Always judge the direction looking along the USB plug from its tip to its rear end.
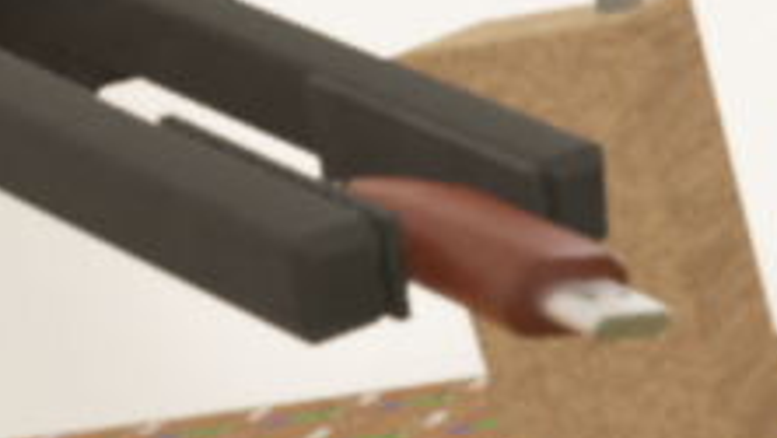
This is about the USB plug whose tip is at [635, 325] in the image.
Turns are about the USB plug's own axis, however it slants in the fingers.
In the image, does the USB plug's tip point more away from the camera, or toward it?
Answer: Toward
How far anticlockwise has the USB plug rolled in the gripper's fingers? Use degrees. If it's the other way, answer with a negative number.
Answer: -14
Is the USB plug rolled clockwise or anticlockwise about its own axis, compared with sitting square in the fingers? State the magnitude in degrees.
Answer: Clockwise, 14°
